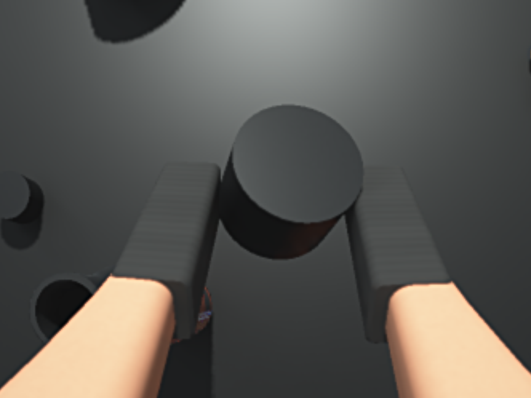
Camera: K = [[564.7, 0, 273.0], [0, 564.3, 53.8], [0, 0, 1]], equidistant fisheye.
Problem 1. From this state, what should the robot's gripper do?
Tilt the gripped workpiece's rear end 14° to the left and 16° toward the bottom of the picture, pivoting on its leading end. Shift the gripped workpiece 36 mm to the left and 20 mm toward the bottom of the picture. Then slide it straight on.
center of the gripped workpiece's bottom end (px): (275, 205)
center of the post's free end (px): (66, 313)
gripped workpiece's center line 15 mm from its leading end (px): (299, 160)
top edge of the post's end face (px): (68, 272)
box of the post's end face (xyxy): [28, 271, 106, 354]
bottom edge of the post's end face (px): (65, 353)
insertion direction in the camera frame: [0.01, 0.41, 0.91]
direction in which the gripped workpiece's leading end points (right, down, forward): [-0.23, 0.64, 0.74]
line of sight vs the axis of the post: 21°
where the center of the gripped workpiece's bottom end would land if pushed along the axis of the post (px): (275, 210)
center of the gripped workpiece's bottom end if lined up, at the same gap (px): (55, 313)
